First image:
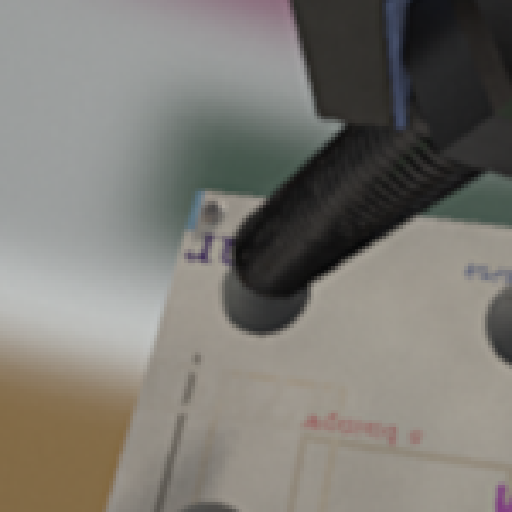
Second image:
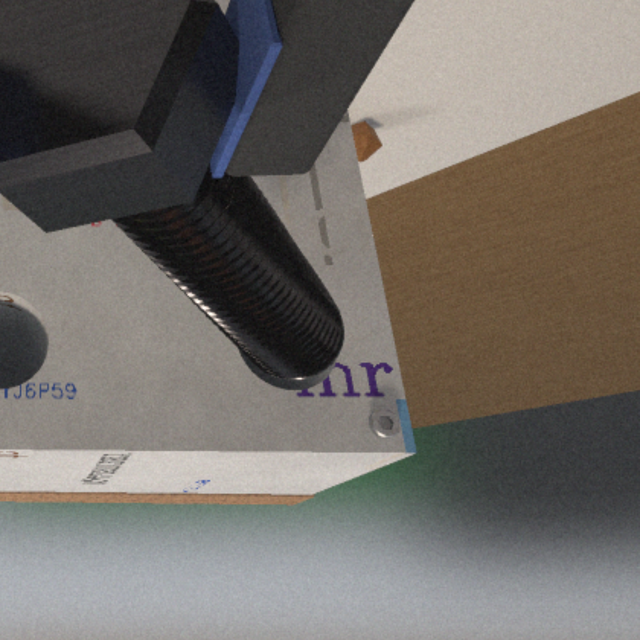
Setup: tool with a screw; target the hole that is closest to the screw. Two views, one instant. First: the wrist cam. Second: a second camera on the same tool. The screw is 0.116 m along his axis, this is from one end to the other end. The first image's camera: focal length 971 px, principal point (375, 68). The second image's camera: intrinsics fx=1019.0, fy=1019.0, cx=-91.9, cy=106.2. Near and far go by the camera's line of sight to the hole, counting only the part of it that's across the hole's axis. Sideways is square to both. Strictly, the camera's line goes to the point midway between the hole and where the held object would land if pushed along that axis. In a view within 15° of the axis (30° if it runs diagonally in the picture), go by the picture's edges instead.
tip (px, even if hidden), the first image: (272, 255)
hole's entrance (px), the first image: (265, 290)
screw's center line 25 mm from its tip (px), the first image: (312, 223)
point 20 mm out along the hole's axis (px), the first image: (251, 255)
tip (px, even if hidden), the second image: (292, 332)
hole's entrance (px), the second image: (286, 339)
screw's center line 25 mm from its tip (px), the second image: (260, 292)
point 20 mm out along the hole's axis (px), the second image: (314, 313)
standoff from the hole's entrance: 1.54 cm
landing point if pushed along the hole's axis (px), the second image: (272, 350)
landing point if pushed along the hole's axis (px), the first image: (281, 282)
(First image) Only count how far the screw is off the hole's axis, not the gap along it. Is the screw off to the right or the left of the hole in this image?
The right
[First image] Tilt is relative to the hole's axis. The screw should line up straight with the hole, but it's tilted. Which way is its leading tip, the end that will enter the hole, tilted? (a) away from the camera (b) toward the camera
a
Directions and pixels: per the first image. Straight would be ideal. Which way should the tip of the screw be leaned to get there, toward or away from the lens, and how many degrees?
Toward the lens, 18°
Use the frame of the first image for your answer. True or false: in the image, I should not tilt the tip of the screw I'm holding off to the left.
True
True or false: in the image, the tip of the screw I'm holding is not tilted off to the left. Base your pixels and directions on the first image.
False
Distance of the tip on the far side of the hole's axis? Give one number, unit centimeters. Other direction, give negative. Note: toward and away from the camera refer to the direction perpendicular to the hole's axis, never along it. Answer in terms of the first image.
+0.03
